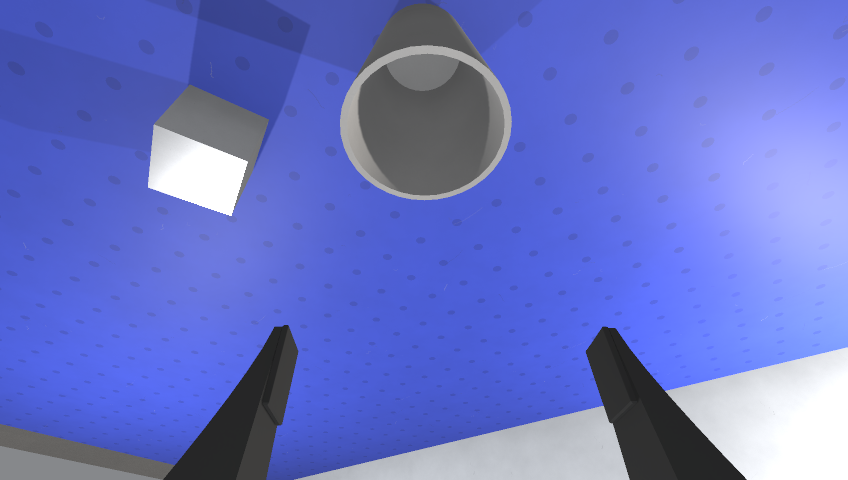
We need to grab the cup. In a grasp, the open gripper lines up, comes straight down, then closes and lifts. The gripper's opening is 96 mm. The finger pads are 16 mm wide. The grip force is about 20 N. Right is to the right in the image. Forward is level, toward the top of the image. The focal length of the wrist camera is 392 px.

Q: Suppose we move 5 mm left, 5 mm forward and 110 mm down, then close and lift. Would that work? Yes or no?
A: No

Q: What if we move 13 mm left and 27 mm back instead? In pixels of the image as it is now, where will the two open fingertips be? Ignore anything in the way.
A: (275, 377) and (535, 377)

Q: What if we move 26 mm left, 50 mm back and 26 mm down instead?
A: (274, 345) and (485, 345)

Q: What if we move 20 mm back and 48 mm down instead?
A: (328, 263) and (544, 265)
